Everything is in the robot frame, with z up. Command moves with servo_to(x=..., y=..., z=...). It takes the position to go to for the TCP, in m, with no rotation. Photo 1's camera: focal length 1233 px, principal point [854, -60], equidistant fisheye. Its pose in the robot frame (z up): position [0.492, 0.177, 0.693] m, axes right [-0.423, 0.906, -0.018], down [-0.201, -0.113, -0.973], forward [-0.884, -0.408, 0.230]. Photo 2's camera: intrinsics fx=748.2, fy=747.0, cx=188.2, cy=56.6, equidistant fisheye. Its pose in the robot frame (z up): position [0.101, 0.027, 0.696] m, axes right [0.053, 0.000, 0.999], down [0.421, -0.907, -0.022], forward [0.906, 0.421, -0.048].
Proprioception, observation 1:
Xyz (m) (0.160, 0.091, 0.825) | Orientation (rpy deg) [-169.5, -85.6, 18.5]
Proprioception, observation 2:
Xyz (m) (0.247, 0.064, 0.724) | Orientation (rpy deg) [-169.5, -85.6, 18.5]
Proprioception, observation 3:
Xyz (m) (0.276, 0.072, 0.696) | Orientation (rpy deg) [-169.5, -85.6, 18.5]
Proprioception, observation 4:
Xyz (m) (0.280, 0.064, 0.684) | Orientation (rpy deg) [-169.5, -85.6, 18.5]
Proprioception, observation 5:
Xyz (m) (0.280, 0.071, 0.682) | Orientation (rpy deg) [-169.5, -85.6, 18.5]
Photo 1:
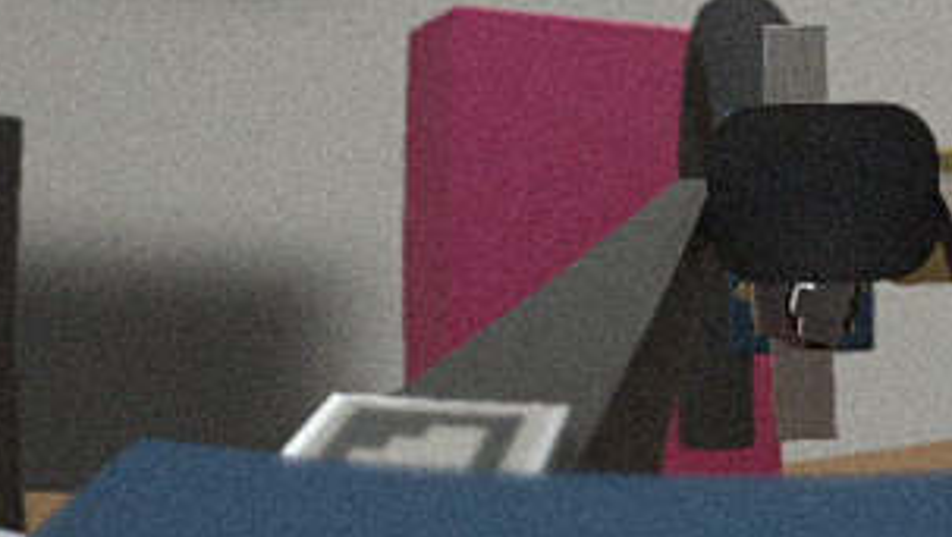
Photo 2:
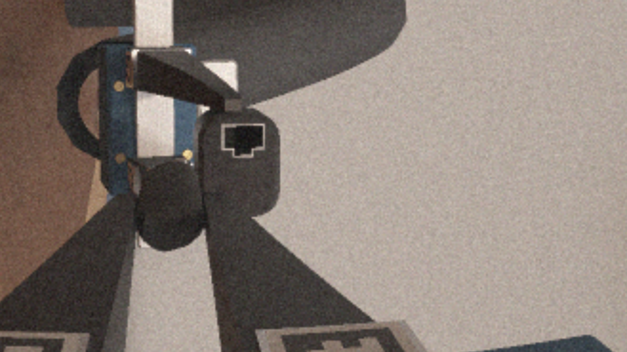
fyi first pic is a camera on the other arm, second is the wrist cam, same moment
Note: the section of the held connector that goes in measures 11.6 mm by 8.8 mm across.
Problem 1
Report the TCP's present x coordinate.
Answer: 0.280 m
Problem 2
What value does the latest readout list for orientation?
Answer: [-169.5, -85.6, 18.5]
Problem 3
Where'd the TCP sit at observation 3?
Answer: (0.276, 0.072, 0.696)
